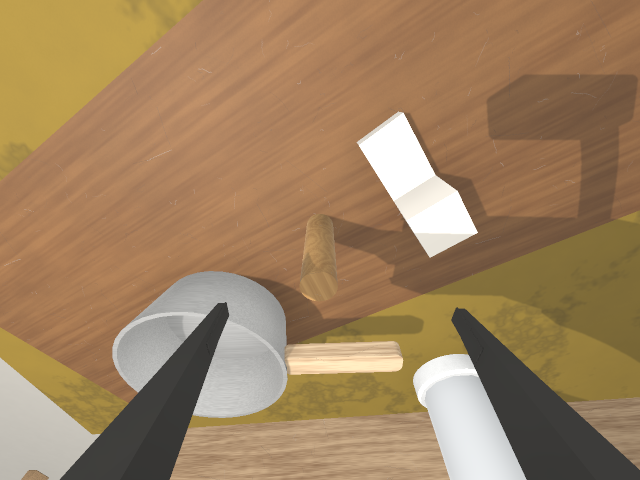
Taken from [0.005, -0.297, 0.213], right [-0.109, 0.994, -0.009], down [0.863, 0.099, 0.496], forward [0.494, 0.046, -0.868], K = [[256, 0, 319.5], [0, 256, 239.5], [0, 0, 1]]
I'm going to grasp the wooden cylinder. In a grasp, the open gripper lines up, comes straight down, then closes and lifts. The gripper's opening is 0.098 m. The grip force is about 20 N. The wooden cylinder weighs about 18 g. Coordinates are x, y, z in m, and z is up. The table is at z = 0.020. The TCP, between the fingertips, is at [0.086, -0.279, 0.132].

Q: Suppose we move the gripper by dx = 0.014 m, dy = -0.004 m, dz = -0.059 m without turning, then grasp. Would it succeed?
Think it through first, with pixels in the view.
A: Open fingertips: [251, 258] and [399, 262]
Their height above the table: 0.052 m
Way in: clear.
The fingers overlap it by 0.026 m from their tips.
Width at the pads: 0.022 m
Once gripped, the pads press on it head-on.
Weight: about 18 g
Center of mass: [319, 250], 0.001 m horizontally from the middle of where it's gripped
The pads can hold that.
Answer: Yes
